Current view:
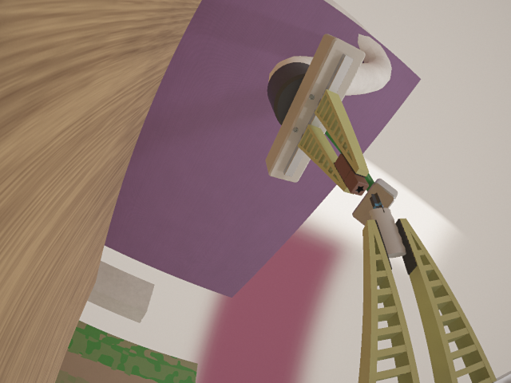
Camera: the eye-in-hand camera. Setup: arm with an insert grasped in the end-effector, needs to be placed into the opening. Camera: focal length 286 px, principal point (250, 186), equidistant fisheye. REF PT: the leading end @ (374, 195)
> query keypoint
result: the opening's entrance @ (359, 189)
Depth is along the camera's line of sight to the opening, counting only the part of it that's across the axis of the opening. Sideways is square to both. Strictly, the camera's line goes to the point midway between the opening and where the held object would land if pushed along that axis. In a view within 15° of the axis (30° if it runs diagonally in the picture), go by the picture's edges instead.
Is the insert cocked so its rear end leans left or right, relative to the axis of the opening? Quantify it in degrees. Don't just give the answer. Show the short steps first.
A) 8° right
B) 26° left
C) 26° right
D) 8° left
Leading end at (374, 195)
30 mm back along its center line: (390, 241)
If it were straight, that would be at (397, 236)
The difference has a component of 8.8 px left
At about 2.06 px/mm, that's 8.8 / 2.06 = 4.3 mm
Its rear end leans asin(4.3 / 30) = 8° that way, so its leading end points right
Answer: D
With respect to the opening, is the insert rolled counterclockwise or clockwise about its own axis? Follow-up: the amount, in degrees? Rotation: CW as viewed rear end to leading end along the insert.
Unclear from this view: somewhere between 5° counterclockwise and 43° counterclockwise. I'd look again from closer, or from another side.
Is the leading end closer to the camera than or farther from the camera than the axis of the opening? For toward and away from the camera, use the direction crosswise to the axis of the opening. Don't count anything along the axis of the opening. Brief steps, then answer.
Leading end at (374, 195), opening at (359, 189)
Gap along the axis ≈ 18.2 mm
Pushed straight in, it lands at (361, 176)
Its miss has a component of 10.2 px closer to the camera
Scale that way ≈ 1.16 px/mm
Offset = 10.2 / 1.16 = 8.8 mm
Answer: Closer
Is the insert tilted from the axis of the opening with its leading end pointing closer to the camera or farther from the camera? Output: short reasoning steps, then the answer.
Leading end at (374, 195)
30 mm back along its center line: (390, 241)
If it were straight, that would be at (397, 236)
The difference has a component of 1.7 px farther from the camera
At about 1.07 px/mm, that's 1.7 / 1.07 = 1.6 mm
Its rear end leans asin(1.6 / 30) = 3° that way, so its leading end points closer to the camera
Answer: Closer
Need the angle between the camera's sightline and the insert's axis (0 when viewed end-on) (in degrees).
53°
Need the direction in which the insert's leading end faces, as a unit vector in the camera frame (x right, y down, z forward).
[-0.01, -0.71, 0.70]
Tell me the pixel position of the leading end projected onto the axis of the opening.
(371, 209)
